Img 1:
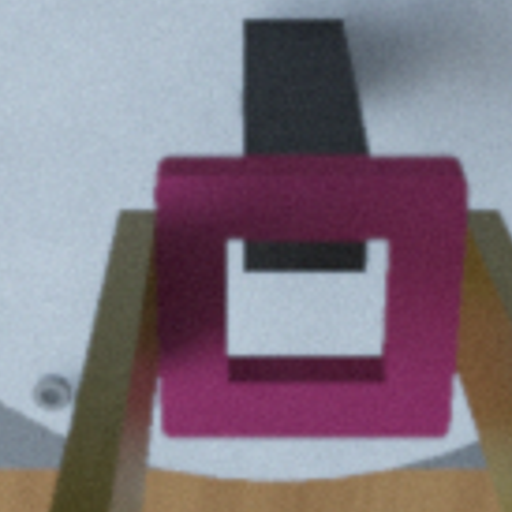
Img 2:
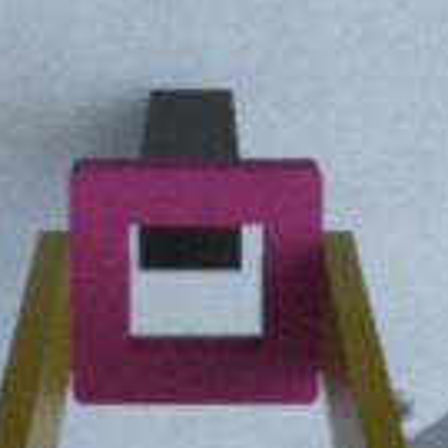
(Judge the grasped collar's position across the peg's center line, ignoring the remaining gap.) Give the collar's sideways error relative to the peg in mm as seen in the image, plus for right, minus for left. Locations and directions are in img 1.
-1 mm
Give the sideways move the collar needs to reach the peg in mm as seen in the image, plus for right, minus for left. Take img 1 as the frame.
+1 mm
